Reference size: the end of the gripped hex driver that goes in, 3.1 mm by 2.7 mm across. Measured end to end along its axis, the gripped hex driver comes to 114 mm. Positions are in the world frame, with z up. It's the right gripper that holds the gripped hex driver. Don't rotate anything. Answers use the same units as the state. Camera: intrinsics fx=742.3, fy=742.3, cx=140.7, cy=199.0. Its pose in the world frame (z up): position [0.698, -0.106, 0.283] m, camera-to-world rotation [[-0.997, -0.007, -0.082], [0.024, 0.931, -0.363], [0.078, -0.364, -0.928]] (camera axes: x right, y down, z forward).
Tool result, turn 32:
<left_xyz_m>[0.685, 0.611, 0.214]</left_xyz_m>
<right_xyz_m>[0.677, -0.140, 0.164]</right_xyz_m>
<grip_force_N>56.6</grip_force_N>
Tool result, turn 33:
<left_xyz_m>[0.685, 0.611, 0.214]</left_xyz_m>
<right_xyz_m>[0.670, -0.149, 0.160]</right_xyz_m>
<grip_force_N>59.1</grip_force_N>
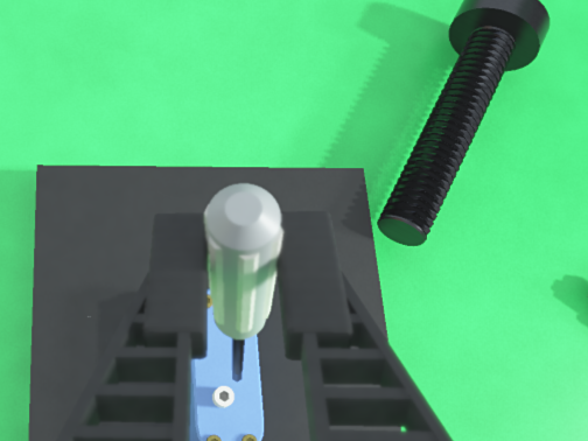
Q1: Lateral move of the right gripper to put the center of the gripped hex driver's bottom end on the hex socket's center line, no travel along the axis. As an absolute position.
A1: [0.668, -0.147, 0.160]
